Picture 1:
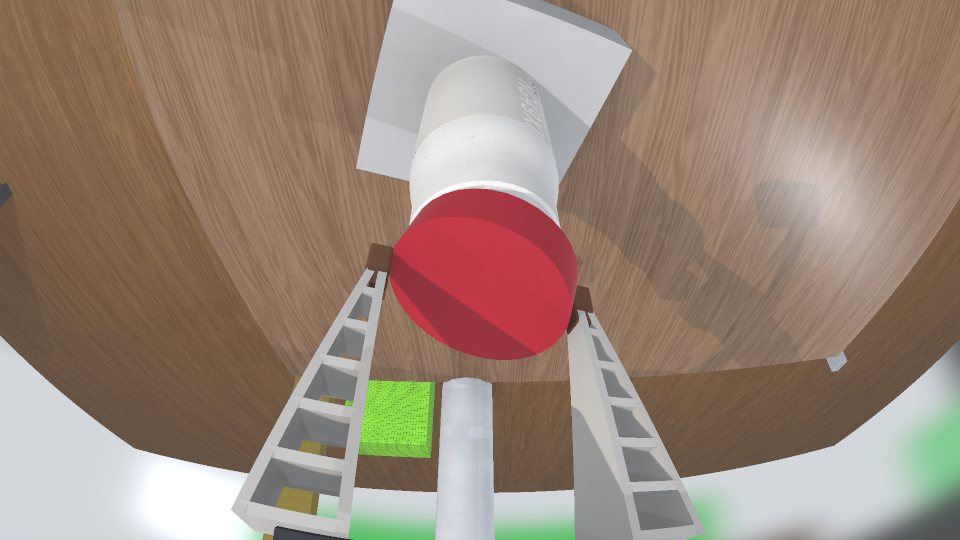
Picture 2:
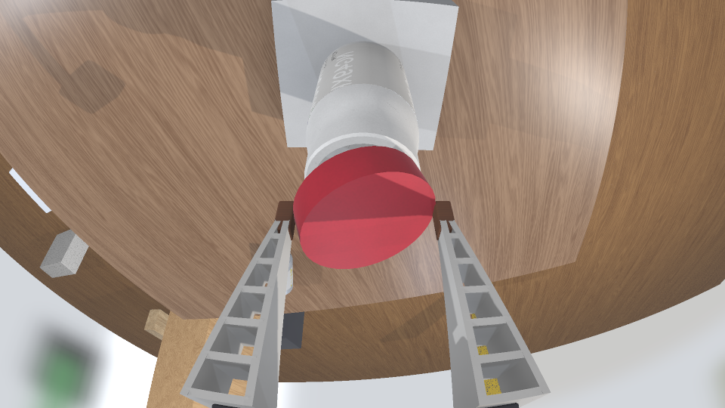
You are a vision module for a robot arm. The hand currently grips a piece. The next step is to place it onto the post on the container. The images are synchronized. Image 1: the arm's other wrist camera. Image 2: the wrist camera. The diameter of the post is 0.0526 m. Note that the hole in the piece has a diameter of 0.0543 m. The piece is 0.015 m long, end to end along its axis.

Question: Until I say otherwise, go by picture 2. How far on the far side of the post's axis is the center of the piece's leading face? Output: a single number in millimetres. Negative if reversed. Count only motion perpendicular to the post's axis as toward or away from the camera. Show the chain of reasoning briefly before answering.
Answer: Picture 2: leading end at (359, 200), post at (362, 182)
Picture 1: leading end at (490, 265), post at (484, 245)
Let g be the gap along the axis, d the offset away from picture 2's camera, and s the offset to the right in picture 2
s ≈ -1.6 mm
In picture 2 it looks 7.4 mm out along the axis: 0.68 g + 0.73 d + 0.01 s = 7.4
In picture 1 it looks 6.5 mm out along the axis: 0.7 g - 0.68 d - 0.22 s = 6.5
Solving: g = 9.8 mm, d = 1.0 mm
=> 1.0
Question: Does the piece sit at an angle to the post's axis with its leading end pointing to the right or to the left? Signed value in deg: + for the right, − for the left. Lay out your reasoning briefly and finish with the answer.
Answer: Leading end at (359, 200)
10 mm back along its center line: (366, 217)
If it were straight, that would be at (358, 217)
The difference has a component of 7.6 px to the right
At about 2.46 px/mm, that's 7.6 / 2.46 = 3.1 mm
Its rear end leans asin(3.1 / 10) = 18° that way, so its leading end points to the left
=> -18
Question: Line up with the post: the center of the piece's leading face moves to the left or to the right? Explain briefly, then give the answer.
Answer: Leading end at (359, 200), post at (362, 182)
Gap along the axis ≈ 9.9 mm
Pushed straight on, it lands at (359, 184)
Its miss has a component of 3.5 px to the left
Scale that way ≈ 2.24 px/mm
Offset = 3.5 / 2.24 = 1.6 mm
=> Right
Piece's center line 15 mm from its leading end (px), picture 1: (476, 296)
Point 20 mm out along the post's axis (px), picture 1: (484, 290)
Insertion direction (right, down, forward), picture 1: [0.00, -0.73, 0.68]
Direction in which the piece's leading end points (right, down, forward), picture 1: [0.29, -0.63, 0.72]
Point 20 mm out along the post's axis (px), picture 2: (362, 216)
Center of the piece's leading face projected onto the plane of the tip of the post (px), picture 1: (489, 244)
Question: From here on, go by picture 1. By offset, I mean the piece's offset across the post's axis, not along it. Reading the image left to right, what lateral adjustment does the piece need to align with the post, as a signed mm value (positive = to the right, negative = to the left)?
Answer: -1.8 mm
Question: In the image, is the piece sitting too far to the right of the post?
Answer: Yes
